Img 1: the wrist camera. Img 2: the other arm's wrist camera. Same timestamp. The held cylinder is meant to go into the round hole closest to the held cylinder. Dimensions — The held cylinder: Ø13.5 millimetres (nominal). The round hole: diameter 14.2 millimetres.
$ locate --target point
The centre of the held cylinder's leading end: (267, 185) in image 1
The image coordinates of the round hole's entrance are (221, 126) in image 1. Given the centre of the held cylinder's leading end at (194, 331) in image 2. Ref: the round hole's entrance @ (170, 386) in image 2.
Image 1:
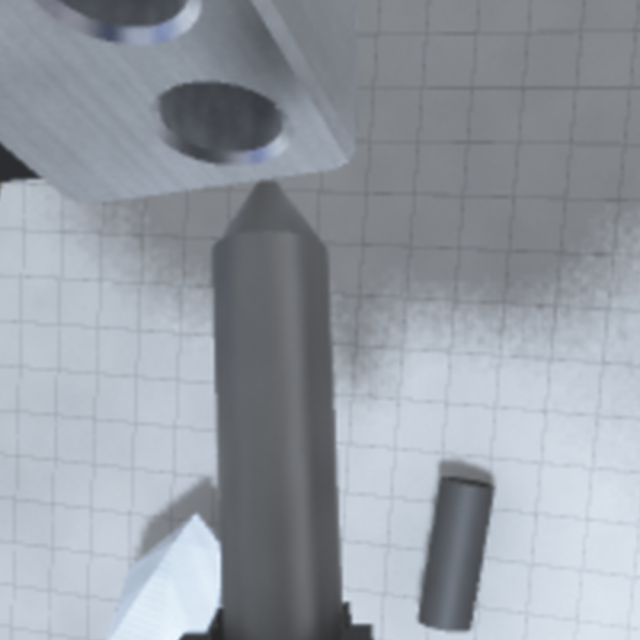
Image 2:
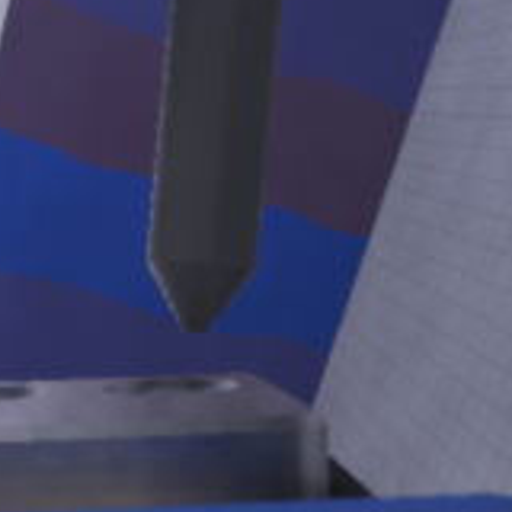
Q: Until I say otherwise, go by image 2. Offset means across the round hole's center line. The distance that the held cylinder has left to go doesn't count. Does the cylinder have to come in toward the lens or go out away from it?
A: in
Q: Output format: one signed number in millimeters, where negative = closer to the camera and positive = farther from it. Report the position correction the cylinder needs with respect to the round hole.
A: -4.8
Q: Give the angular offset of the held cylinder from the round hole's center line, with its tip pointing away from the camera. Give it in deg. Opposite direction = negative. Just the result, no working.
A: -2
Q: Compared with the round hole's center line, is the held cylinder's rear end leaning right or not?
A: Yes
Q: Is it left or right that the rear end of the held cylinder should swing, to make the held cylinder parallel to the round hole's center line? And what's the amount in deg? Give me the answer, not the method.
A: Left, 7°
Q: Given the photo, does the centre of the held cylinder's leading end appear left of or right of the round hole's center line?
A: Right
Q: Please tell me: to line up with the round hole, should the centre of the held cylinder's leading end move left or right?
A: Left
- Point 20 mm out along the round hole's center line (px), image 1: (213, 286)
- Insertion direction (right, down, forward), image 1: [0.00, -0.98, 0.21]
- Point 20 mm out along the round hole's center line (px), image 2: (164, 217)
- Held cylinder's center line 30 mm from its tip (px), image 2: (218, 85)
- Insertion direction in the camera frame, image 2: [0.04, 1.00, 0.09]
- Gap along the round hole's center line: 6.2 mm
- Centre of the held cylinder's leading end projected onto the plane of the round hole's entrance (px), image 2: (196, 381)
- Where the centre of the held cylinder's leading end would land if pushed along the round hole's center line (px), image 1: (269, 138)
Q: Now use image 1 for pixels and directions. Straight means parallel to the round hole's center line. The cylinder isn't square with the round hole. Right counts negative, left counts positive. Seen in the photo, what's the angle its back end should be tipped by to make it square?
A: 4°
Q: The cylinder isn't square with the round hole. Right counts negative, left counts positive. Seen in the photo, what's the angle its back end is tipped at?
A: -4°
